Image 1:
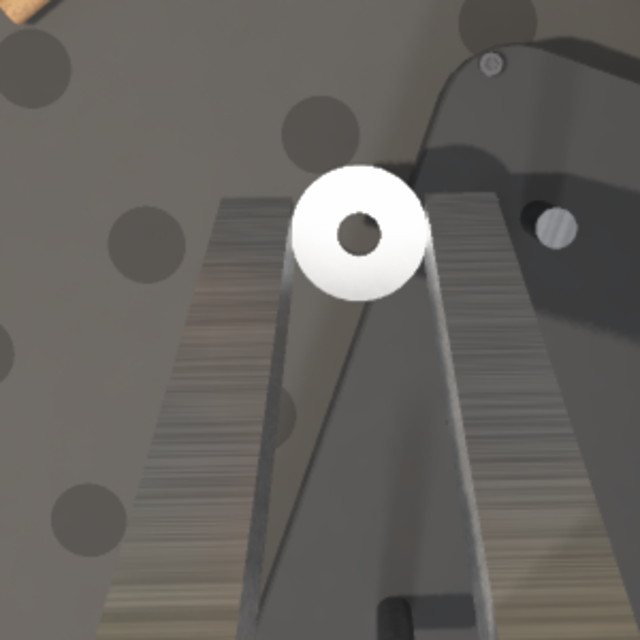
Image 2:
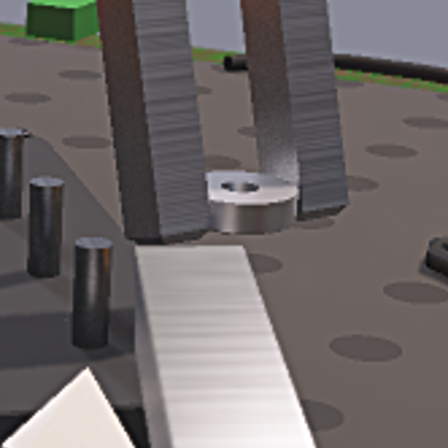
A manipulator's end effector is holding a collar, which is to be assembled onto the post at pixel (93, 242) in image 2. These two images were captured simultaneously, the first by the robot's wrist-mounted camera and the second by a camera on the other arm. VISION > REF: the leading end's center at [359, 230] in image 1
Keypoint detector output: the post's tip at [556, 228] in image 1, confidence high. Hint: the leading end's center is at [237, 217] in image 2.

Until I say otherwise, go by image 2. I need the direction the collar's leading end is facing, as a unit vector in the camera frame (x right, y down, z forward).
[-0.03, 0.94, 0.35]
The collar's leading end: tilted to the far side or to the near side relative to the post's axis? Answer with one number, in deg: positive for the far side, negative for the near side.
0
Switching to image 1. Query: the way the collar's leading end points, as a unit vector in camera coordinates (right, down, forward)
[-0.01, -0.10, 0.99]
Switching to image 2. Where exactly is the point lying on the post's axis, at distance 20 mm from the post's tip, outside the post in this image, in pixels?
[98, 123]
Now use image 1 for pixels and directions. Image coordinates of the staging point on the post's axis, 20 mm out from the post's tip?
[582, 242]
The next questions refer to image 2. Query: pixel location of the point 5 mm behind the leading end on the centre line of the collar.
[239, 189]
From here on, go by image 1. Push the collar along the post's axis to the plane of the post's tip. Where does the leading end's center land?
[359, 230]
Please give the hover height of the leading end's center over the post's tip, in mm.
0.1
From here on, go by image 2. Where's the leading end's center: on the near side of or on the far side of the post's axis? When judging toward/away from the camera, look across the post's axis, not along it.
Far side
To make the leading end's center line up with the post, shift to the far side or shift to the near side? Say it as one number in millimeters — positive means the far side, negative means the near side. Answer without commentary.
-17.9
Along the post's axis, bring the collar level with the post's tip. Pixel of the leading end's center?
[237, 218]
